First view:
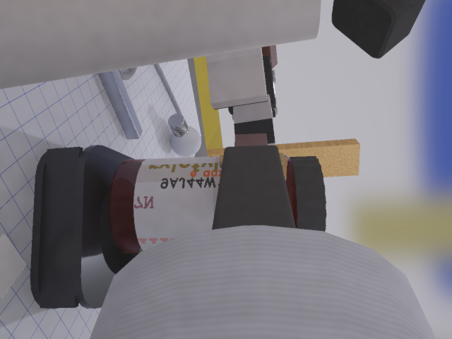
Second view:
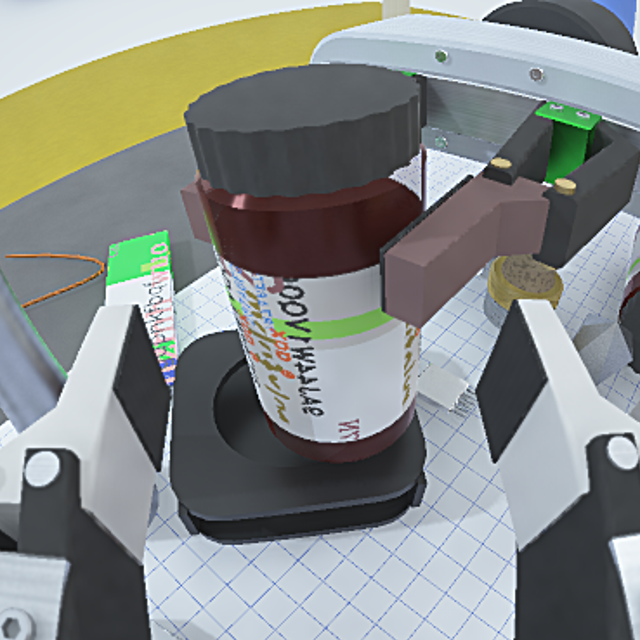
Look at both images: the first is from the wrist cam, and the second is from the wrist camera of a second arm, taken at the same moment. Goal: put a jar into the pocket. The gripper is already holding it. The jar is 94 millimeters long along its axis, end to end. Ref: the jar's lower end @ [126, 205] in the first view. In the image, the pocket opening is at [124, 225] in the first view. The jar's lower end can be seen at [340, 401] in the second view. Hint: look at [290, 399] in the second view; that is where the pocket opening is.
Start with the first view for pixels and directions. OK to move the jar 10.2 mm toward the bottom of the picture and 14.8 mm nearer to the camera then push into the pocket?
Not yet. That move goes the wrong way. Tilt the jar's tail end 4° nearer to the camera, pivoting on its leading end. Move the jar 10.2 mm toward the bottom of the picture and 14.8 mm further from the camera. Then guide it straight in.
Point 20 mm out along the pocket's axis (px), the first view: [159, 223]
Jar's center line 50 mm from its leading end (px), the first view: [225, 203]
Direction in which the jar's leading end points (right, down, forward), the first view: [-1.00, 0.03, 0.08]
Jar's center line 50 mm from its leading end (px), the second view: [324, 270]
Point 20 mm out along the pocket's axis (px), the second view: [285, 358]
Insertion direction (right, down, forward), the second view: [0.06, 0.60, 0.80]
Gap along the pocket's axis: 8.3 mm
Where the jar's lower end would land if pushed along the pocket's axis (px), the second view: [339, 416]
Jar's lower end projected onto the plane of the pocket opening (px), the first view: [111, 206]
